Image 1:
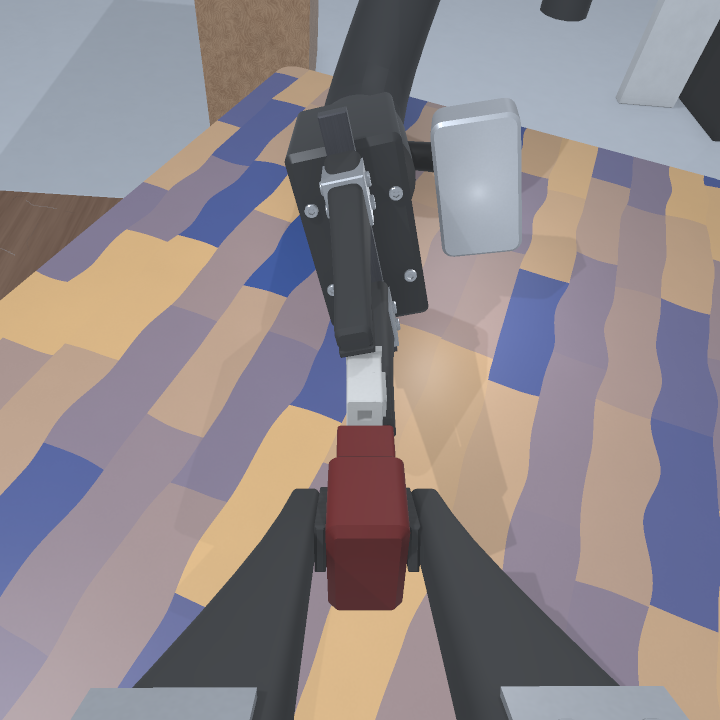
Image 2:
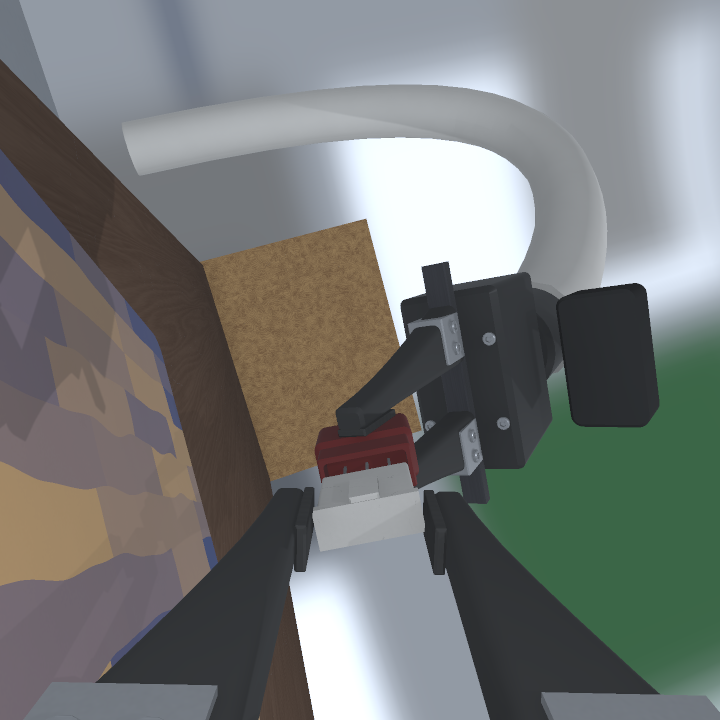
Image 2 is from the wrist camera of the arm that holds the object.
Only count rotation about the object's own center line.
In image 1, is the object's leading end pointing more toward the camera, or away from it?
toward

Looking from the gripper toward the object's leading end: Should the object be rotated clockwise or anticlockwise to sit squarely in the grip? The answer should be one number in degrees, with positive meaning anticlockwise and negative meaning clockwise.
-13

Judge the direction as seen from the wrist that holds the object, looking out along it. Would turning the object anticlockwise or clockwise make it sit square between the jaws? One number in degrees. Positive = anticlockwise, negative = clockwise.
-13

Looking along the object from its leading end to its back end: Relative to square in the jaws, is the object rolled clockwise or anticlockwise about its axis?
clockwise
